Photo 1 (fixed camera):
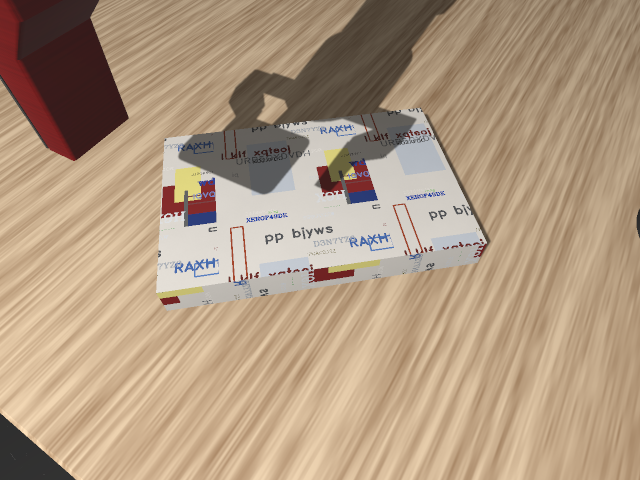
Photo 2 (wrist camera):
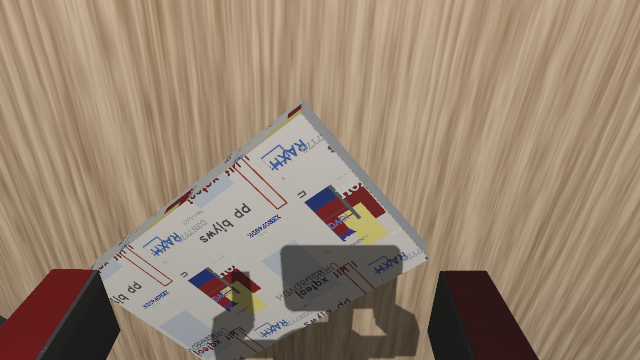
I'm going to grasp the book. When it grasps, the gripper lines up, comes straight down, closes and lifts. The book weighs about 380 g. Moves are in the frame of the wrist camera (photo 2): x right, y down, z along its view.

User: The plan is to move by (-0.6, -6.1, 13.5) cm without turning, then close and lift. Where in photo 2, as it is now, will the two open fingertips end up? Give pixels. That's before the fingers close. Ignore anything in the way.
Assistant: (225, 115) and (354, 116)

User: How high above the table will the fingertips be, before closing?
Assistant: 0.6 cm

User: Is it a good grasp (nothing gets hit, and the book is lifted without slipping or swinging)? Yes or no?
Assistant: No

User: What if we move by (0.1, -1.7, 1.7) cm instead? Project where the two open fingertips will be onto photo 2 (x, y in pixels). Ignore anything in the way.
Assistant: (149, 216) and (419, 217)

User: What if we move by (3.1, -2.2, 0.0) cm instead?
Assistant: (251, 200) and (573, 201)
